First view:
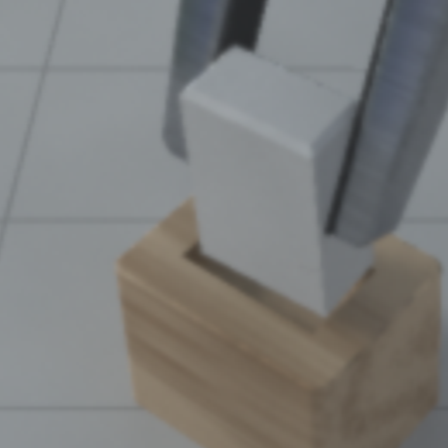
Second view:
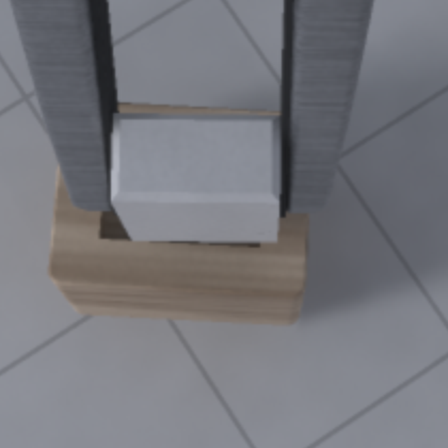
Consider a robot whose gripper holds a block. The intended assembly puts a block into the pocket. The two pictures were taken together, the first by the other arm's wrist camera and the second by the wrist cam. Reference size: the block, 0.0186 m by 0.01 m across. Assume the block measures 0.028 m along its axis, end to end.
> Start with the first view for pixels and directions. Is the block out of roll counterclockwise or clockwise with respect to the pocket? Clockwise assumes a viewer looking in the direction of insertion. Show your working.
Across its leading end, its midline runs from (234, 234) to (344, 291)
Matched to the pocket, that would run from (236, 232) to (342, 293)
So it's rolled about 3° counterclockwise
Final answer: counterclockwise
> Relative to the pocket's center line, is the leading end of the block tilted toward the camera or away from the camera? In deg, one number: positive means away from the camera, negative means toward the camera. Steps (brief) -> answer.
If it were straight, the block would be seen about 43° from end-on
It's seen about 41° from end-on
Its top leans 43 - 41 = 2° toward the camera, so its leading end points away from the camera
Final answer: +2
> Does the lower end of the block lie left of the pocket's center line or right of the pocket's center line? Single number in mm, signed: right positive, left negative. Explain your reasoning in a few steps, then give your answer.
Leading end at (288, 262), pocket at (278, 263)
Gap along the axis ≈ 3.9 mm
Pushed straight in, it lands at (289, 284)
Its miss has a component of 9.7 px right
Scale that way ≈ 8.12 px/mm
Offset = 9.7 / 8.12 = 1.2 mm
Final answer: +1.2
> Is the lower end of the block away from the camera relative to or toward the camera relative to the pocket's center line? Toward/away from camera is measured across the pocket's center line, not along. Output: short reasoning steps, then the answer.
The first view: leading end at (288, 262), pocket at (278, 263)
The second view: leading end at (205, 204), pocket at (182, 196)
Let g be the gap along the axis, d the offset away from the first view's camera, and s the offset to the right in the first view
s ≈ 1.2 mm
In the first view it looks 0.0 mm out along the axis: 0.68 g + 0.74 d = 0.0
In the second view it looks -1.6 mm out along the axis: 0.24 g + 0.86 d + 0.44 s = -1.6
Solving: g = 3.9 mm, d = -3.6 mm
Final answer: toward
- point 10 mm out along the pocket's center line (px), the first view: (275, 206)
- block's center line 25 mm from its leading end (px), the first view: (273, 114)
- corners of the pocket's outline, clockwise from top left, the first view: (180, 255), (246, 197), (376, 270), (312, 334)
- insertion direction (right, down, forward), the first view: [-0.01, 0.80, 0.59]
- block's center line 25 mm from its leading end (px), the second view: (197, 162)
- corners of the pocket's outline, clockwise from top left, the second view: (106, 146), (265, 155), (260, 247), (98, 238)
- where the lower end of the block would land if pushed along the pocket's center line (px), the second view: (206, 211)
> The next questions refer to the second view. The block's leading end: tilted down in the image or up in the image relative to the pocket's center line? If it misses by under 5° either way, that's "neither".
neither
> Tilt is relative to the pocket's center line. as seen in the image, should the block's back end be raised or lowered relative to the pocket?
it should be raised.
